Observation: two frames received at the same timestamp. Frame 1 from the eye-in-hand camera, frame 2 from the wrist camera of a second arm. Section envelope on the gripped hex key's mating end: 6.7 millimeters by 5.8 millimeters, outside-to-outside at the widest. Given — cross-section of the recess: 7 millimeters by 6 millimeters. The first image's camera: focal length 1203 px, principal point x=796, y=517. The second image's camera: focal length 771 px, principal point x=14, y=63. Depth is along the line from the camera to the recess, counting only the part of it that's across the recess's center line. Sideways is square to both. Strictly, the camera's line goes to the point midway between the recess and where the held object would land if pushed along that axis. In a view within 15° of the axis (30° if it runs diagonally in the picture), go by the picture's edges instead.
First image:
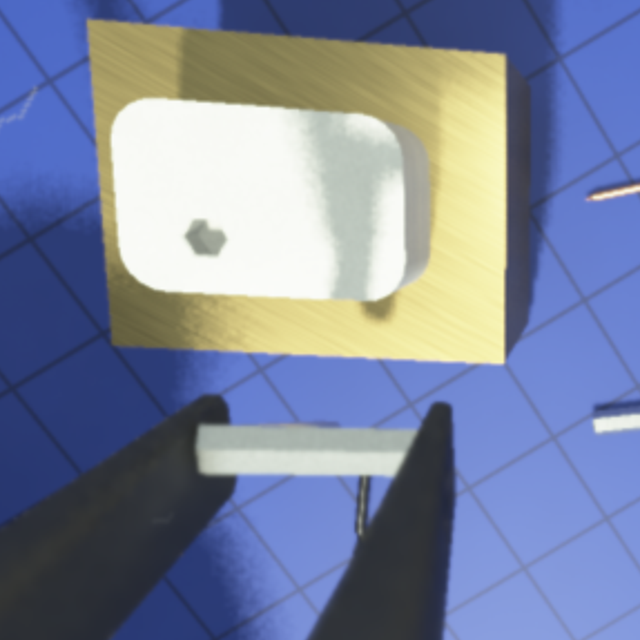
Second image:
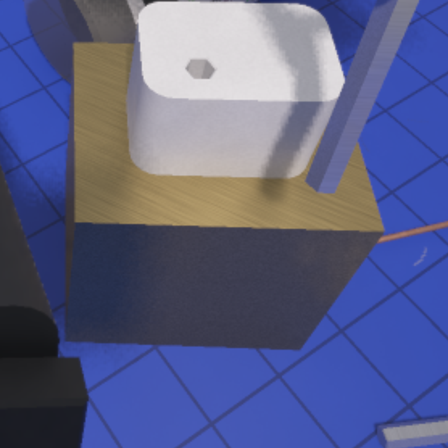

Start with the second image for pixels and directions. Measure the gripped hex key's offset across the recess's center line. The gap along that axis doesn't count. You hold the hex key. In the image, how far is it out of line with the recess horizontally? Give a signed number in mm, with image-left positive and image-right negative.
-31.3 mm

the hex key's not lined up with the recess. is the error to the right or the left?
to the right

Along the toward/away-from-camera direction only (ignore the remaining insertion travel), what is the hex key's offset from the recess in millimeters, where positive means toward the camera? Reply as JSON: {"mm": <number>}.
{"mm": 21.9}

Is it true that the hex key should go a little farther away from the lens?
Yes

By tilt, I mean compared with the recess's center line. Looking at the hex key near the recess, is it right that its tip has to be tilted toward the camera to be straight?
No
